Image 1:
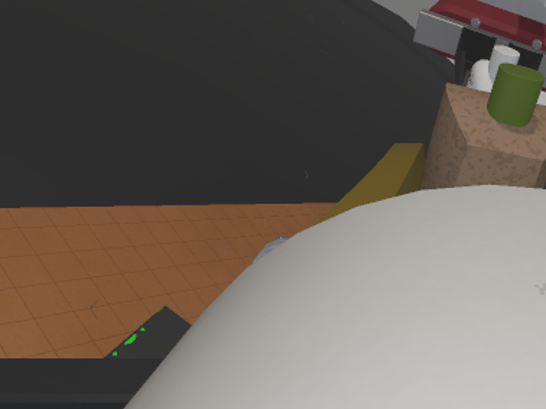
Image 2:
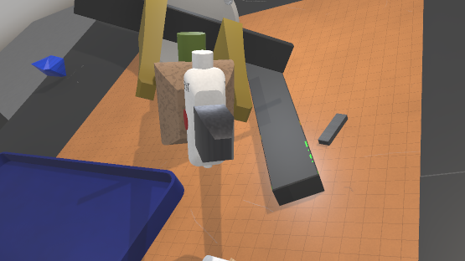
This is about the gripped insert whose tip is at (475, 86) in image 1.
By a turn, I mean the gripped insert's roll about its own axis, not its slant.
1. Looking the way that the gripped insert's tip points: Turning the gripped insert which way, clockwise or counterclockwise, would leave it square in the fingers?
Counterclockwise
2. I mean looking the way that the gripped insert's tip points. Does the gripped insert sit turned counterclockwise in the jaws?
No
